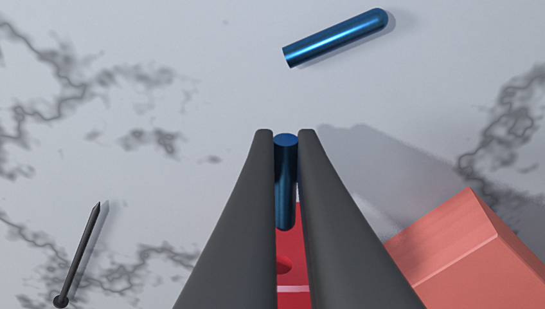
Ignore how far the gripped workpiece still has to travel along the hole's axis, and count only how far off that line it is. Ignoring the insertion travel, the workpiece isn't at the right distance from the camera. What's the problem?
It's too far from the camera.
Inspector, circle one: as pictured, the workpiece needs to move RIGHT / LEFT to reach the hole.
Left
